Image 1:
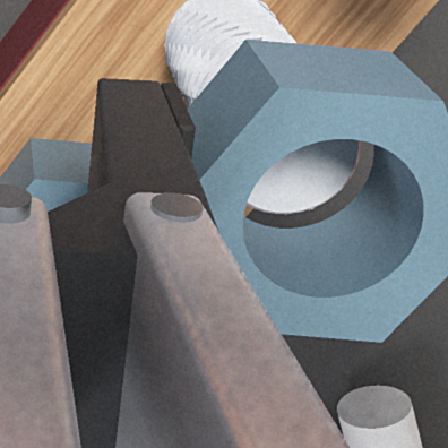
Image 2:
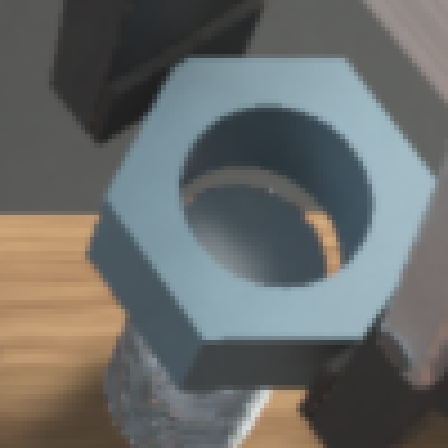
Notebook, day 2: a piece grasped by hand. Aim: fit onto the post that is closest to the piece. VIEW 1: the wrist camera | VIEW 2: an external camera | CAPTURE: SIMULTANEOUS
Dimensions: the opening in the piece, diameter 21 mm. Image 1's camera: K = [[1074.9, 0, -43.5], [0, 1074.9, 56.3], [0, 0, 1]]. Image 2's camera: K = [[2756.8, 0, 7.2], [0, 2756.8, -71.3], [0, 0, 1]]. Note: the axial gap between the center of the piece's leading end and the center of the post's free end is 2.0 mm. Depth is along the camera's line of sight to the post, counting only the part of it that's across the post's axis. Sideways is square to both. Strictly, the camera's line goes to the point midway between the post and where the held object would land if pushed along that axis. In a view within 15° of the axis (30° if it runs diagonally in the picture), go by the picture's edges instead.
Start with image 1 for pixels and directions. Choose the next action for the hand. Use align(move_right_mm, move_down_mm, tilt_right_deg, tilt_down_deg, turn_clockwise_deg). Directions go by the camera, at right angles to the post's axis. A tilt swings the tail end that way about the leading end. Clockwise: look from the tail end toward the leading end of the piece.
align(0.0, 0.0, 0, 0, 0)
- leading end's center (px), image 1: x=293, y=158
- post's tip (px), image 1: x=289, y=152
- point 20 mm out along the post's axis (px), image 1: x=335, y=224
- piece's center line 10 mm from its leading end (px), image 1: x=315, y=193
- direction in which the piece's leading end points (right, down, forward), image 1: [0.02, -0.34, 0.94]
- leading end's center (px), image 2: x=247, y=253
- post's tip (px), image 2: x=244, y=260
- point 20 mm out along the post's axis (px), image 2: x=278, y=191
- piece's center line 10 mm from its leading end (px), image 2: x=264, y=219
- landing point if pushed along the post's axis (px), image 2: x=244, y=259
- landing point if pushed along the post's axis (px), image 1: x=289, y=151
